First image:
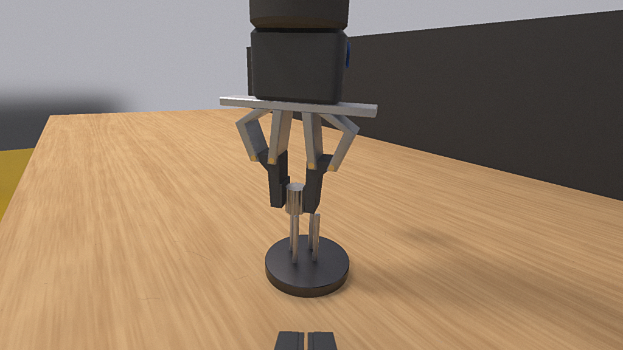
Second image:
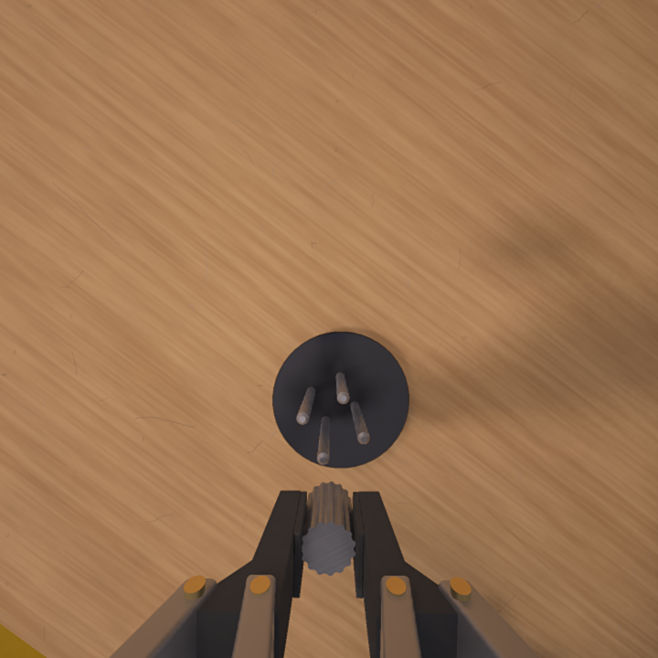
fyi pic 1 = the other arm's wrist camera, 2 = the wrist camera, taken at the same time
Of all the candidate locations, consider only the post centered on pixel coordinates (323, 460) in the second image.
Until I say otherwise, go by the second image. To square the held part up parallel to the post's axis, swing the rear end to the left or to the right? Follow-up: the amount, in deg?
0°
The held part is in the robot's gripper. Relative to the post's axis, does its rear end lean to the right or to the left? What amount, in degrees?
0°
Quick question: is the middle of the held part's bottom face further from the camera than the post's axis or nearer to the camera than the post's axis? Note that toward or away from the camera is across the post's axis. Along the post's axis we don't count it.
Further
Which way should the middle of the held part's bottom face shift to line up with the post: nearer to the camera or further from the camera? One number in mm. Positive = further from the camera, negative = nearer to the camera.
-12.0
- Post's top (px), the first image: x=296, y=214
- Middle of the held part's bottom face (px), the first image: x=295, y=210
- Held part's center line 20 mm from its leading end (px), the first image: x=296, y=189
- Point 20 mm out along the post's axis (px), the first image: x=297, y=194
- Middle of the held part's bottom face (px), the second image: x=328, y=503
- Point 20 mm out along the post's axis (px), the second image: x=321, y=485
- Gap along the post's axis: 10.9 mm
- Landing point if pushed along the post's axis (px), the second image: x=329, y=487
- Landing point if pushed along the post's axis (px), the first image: x=295, y=221
